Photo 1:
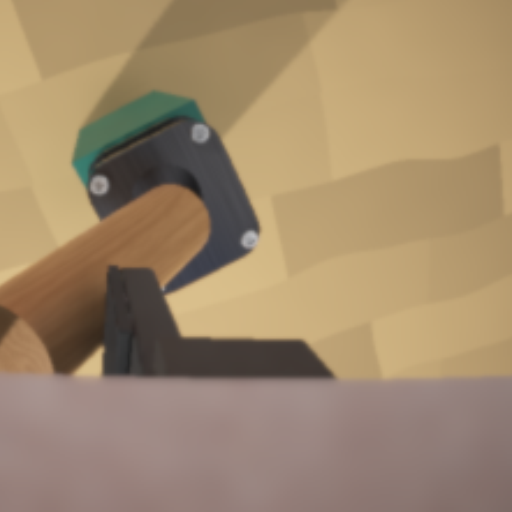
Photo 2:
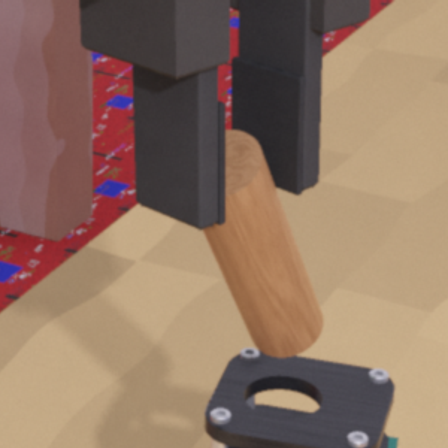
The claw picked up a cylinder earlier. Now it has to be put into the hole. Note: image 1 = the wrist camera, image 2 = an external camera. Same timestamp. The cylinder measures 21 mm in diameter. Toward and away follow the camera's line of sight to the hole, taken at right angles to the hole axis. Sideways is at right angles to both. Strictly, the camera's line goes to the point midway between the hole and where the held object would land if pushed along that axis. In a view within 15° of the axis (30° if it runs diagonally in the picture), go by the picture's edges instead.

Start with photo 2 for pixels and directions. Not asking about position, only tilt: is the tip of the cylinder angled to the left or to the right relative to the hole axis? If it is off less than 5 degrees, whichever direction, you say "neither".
right

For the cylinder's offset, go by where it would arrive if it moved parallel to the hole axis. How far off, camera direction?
1.6 mm too close to the camera.

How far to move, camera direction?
1.6 mm away from the camera.

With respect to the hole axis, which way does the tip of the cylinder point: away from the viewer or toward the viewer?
away

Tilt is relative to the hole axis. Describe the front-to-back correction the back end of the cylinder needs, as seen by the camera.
Leaning away from the camera
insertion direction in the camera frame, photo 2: [-0.03, 0.86, 0.51]
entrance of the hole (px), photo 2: (283, 396)
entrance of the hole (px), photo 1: (167, 199)
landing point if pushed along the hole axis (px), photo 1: (162, 201)

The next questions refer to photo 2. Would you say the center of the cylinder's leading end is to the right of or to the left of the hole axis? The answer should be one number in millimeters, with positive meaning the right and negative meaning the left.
-0.4
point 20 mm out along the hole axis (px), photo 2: (287, 336)
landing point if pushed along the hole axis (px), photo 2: (281, 399)
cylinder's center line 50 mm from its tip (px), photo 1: (75, 299)
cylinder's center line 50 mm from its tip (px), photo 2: (243, 220)
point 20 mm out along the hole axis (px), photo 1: (176, 215)
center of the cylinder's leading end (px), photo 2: (286, 325)
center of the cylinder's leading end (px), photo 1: (173, 221)
